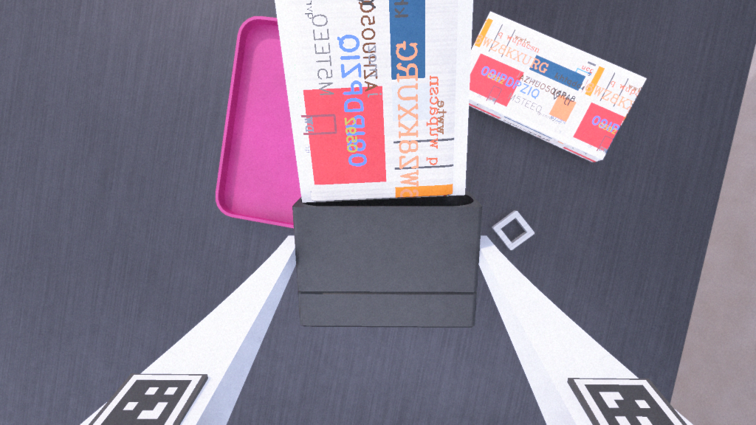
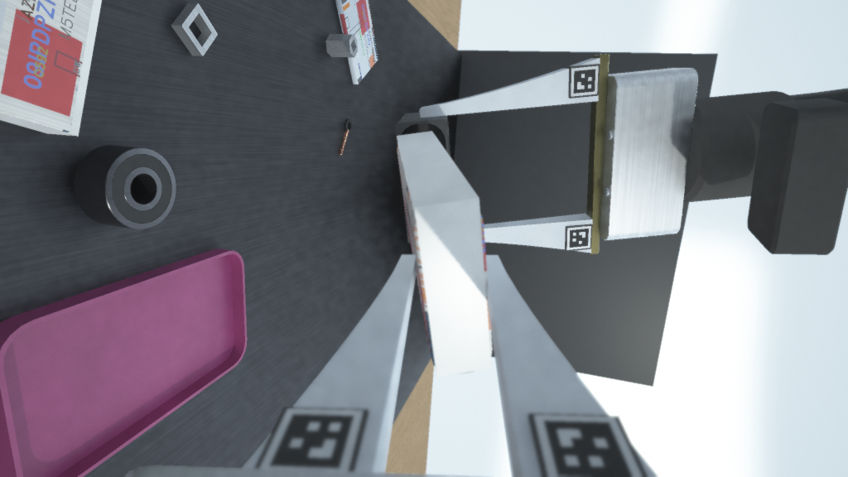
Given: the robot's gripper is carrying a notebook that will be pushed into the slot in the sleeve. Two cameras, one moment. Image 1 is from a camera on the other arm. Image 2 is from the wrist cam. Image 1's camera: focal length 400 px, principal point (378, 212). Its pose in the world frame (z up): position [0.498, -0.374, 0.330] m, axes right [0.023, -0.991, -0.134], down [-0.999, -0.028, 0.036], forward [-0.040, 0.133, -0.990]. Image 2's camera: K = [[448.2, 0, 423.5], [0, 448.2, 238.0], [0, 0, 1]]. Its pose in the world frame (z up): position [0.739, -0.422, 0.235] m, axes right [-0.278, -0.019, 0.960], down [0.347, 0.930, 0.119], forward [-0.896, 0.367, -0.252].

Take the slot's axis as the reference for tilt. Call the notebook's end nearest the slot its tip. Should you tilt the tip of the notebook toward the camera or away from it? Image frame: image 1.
toward
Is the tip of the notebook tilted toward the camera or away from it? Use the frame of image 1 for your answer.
away
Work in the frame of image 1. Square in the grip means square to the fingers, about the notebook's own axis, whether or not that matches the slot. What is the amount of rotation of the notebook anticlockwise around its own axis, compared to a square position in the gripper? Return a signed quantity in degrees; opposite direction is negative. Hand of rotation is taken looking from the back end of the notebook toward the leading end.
5
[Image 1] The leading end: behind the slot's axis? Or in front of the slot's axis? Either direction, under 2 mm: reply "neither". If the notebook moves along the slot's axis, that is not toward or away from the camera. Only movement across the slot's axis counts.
behind
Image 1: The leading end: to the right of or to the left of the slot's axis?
left
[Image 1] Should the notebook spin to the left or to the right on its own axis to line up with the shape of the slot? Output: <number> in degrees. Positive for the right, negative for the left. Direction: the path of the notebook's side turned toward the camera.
-1
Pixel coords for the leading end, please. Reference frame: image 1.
(381, 190)
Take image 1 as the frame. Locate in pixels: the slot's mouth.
(386, 198)
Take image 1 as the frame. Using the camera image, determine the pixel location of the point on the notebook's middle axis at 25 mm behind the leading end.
(378, 129)
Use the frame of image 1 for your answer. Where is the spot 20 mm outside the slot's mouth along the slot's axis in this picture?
(386, 149)
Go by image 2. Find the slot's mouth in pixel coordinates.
(426, 184)
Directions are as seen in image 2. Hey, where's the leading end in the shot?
(421, 190)
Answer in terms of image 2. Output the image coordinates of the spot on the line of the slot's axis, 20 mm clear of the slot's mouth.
(424, 194)
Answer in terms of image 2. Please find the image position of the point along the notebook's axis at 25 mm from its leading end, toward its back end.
(425, 203)
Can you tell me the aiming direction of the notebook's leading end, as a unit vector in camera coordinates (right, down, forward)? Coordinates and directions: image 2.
[-0.10, -0.38, 0.92]
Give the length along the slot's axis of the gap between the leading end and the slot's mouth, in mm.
2.9
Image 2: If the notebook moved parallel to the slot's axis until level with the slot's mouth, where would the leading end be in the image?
(421, 188)
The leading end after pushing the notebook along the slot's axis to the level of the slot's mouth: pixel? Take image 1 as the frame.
(381, 196)
